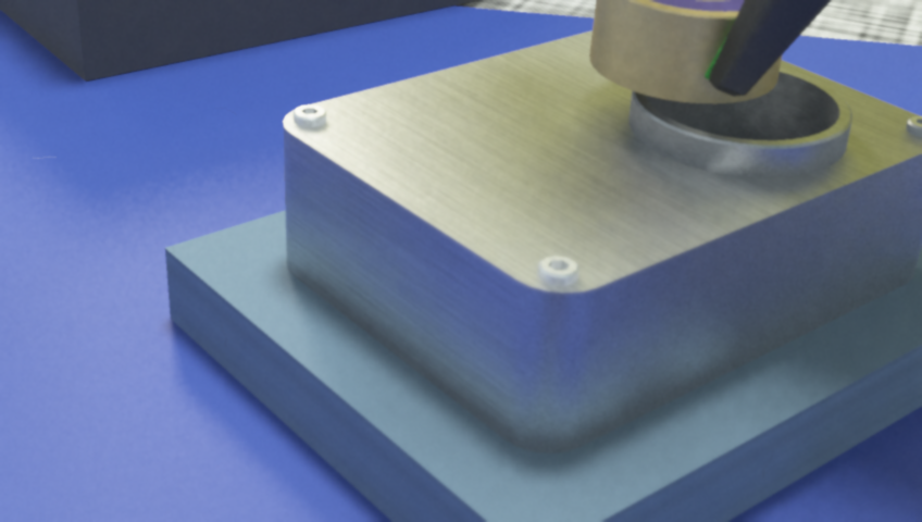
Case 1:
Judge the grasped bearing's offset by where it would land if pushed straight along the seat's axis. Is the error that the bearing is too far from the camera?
Yes
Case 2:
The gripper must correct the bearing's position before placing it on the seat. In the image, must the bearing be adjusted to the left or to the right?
To the right
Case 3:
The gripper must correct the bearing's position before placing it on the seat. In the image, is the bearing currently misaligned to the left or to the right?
To the left
